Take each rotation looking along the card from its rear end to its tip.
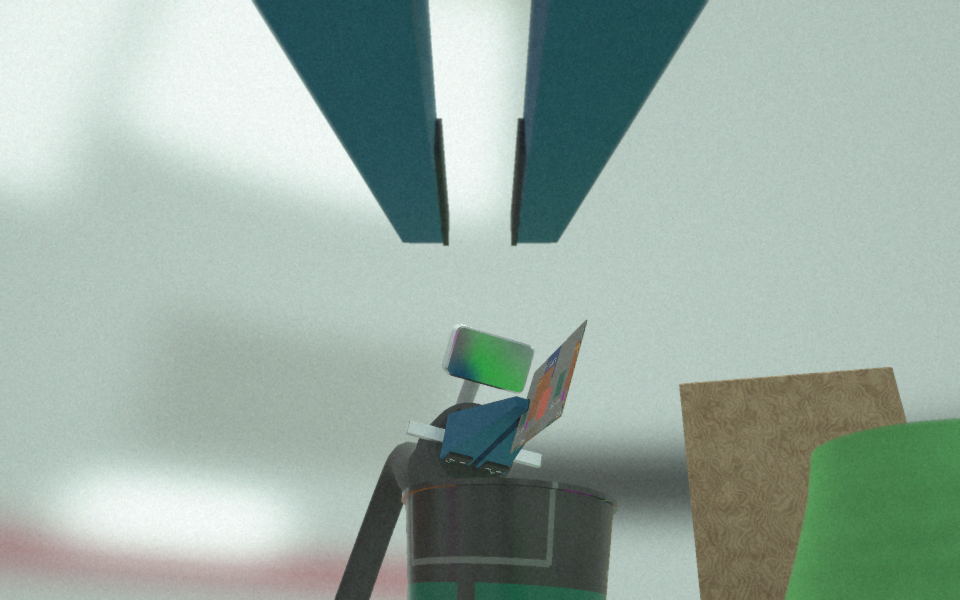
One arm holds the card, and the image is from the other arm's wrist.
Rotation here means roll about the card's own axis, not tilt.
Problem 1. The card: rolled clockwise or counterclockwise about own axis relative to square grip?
counterclockwise
